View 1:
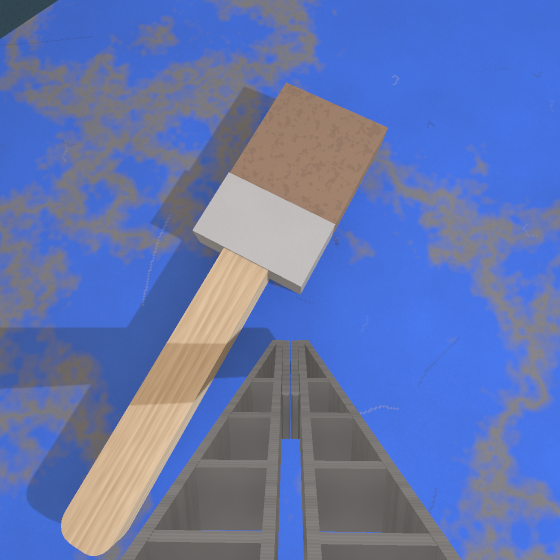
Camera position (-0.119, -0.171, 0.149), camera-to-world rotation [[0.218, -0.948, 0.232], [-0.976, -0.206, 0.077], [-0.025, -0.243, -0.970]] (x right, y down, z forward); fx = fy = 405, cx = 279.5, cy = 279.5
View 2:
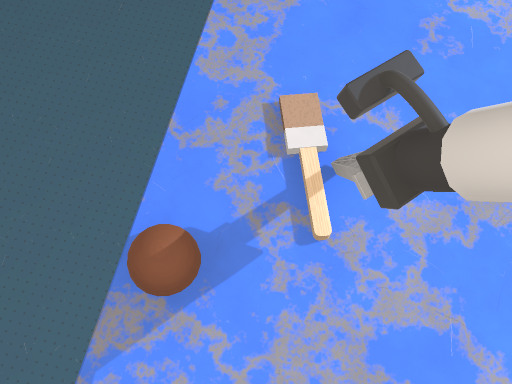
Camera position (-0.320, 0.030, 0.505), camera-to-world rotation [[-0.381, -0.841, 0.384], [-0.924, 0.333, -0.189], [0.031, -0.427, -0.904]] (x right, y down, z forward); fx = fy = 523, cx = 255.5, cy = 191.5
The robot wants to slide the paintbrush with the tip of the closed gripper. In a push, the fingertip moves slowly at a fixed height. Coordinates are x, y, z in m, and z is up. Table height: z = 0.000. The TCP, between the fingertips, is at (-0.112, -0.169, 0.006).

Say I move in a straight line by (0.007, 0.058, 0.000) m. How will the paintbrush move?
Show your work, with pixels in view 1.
The push goes from (290, 359) to (137, 304).
In view 1, it goes mostly left.
The center of mass is at (248, 262).
The push's line passes below the center of mass.
Pushing left, below the center of mass, turns it clockwise.
Answer: It slides, and turns clockwise by about 30° (seen from above).
